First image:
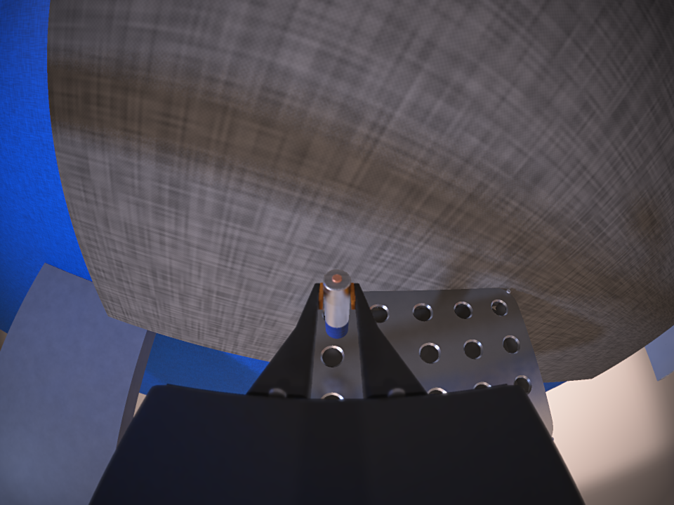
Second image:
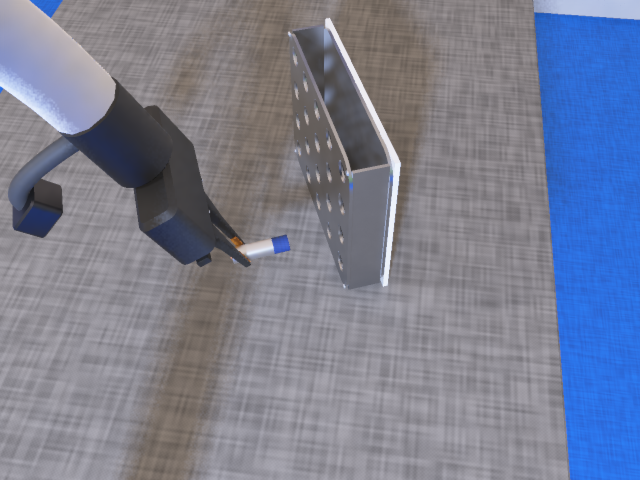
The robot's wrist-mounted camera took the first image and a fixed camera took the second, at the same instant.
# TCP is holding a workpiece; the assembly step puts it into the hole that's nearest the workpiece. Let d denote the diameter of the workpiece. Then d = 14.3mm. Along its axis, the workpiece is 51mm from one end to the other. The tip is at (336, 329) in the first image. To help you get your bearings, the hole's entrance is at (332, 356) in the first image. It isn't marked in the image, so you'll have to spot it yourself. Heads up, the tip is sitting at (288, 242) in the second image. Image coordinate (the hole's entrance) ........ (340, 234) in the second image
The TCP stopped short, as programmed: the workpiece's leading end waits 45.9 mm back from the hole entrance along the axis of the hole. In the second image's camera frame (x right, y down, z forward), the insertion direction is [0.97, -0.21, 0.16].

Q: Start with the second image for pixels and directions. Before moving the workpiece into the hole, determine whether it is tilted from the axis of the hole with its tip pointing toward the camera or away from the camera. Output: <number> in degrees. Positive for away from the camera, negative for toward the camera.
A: -2

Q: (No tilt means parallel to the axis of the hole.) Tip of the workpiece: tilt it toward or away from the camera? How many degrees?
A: Away, 2°

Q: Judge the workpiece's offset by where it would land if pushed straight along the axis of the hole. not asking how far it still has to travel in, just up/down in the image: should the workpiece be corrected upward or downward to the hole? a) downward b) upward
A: a

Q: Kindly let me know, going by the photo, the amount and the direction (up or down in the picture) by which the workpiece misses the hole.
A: Up, 2.9 mm

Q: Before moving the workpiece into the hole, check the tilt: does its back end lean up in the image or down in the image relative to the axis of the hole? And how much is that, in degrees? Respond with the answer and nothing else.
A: 1° down
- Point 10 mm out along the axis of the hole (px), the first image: (332, 351)
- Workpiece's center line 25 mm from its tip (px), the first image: (336, 307)
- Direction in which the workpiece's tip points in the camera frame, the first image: [0.00, 0.70, 0.71]
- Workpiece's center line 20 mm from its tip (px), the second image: (265, 247)
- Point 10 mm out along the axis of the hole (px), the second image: (329, 236)
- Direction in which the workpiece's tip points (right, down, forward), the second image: [0.96, -0.23, 0.13]
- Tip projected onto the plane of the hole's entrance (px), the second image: (339, 231)
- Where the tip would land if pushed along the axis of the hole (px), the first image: (336, 356)

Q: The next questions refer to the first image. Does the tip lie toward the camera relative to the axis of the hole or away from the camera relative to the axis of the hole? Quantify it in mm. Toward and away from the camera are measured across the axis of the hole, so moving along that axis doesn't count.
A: 0.3 mm toward

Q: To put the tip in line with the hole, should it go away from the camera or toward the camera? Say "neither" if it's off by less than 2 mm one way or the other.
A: neither
